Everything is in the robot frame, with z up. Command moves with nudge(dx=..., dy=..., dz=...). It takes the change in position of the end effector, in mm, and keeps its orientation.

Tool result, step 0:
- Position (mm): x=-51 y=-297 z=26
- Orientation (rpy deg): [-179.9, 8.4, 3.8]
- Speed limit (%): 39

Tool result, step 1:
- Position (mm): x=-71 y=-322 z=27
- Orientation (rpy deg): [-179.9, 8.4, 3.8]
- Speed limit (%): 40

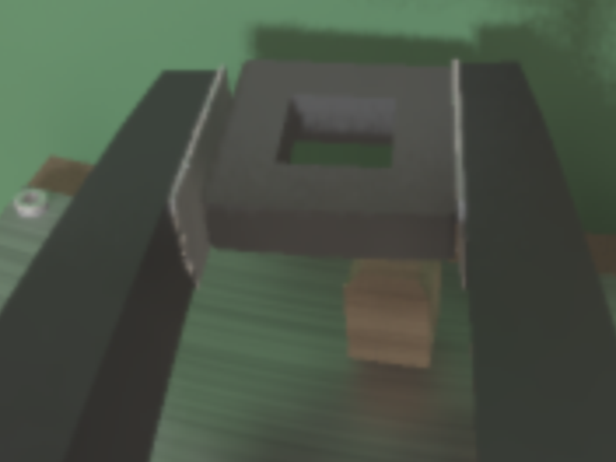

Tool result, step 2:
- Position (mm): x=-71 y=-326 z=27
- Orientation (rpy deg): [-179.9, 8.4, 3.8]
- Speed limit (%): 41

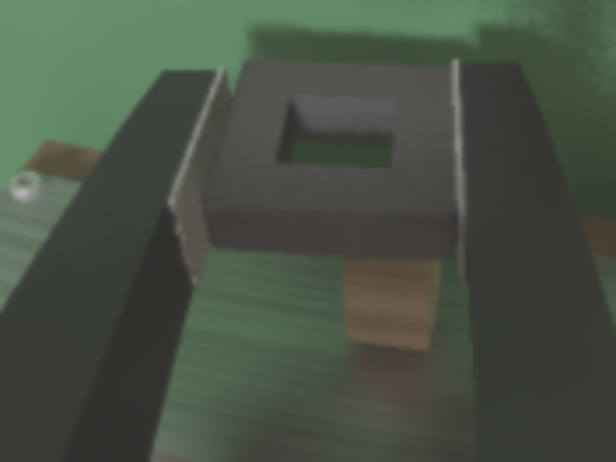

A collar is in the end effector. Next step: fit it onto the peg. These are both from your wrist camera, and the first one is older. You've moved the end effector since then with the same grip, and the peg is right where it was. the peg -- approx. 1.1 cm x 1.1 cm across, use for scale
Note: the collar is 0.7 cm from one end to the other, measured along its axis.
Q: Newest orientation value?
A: [-179.9, 8.4, 3.8]

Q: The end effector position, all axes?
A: x=-71 y=-326 z=27
